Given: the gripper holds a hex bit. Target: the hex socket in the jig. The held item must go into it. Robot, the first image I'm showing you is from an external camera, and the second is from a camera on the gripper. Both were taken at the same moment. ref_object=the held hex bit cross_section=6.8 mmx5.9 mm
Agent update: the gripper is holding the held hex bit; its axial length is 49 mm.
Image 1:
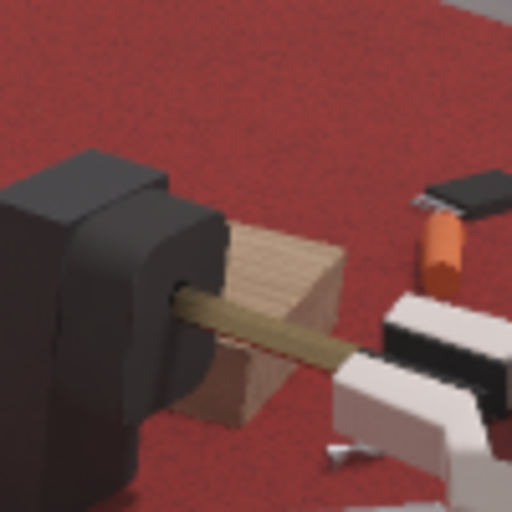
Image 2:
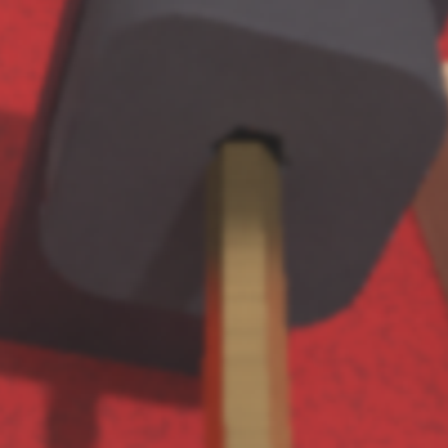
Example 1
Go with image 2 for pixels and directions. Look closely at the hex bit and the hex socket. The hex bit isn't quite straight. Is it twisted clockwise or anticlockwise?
anticlockwise
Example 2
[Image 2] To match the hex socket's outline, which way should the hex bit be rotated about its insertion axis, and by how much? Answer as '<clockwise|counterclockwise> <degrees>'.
clockwise 18
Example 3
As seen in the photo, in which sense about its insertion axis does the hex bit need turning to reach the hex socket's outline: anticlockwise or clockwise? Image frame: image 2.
clockwise
